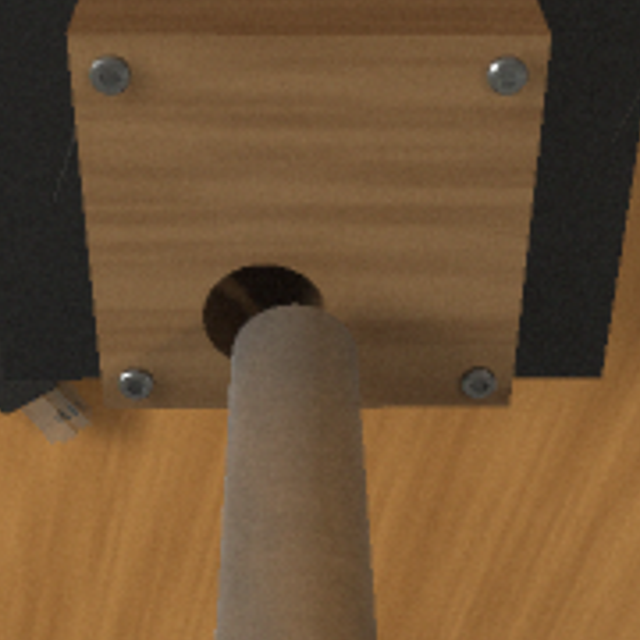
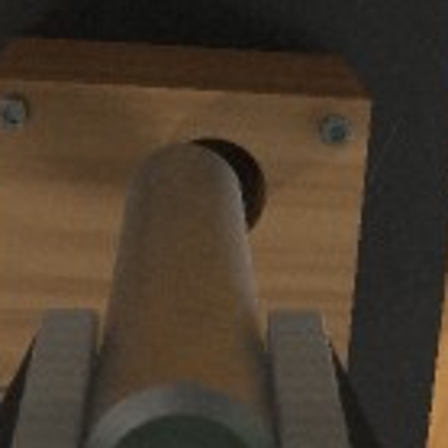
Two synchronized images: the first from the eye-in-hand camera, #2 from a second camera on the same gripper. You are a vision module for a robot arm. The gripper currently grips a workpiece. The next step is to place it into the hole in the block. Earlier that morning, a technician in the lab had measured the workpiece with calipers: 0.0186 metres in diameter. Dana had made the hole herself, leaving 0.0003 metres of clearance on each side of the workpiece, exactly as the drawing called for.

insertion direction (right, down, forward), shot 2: [-0.03, -0.27, 0.96]
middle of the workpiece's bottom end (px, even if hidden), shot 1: (294, 349)
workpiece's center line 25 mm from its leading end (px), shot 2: (183, 243)
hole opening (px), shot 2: (210, 193)

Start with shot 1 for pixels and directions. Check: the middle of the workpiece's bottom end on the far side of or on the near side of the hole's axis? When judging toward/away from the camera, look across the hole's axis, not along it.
far side

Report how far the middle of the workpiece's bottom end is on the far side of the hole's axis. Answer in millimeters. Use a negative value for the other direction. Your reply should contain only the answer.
+1.1
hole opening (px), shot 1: (265, 317)
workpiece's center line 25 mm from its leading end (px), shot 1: (295, 455)
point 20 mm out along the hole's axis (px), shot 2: (212, 228)
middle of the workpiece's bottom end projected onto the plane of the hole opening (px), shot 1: (294, 324)
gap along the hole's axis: 6.9 mm
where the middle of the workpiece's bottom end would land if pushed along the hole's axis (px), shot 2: (184, 185)
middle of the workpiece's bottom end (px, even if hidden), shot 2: (184, 196)
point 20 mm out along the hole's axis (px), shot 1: (263, 395)
